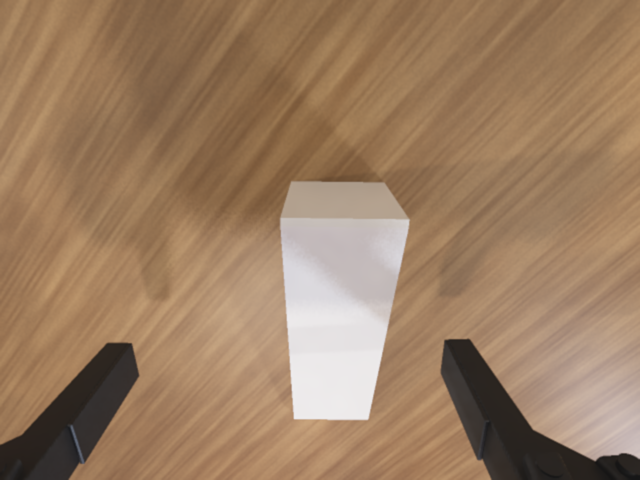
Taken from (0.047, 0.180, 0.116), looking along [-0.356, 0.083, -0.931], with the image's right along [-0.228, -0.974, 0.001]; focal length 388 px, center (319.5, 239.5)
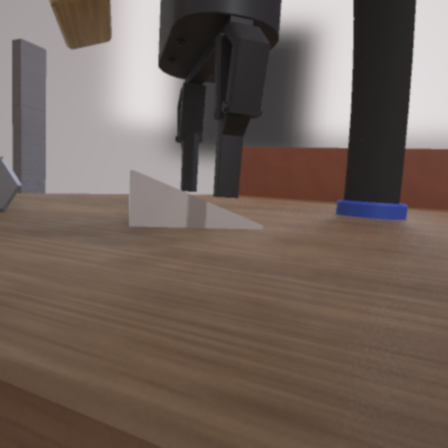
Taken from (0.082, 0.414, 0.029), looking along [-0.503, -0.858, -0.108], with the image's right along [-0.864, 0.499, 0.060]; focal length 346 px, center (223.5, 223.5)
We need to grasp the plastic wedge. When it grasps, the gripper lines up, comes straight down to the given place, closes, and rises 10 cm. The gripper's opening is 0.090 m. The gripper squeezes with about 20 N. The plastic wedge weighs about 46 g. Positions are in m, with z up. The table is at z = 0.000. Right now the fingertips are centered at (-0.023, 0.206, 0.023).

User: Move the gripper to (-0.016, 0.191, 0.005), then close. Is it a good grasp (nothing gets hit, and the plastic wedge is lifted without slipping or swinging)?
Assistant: Yes
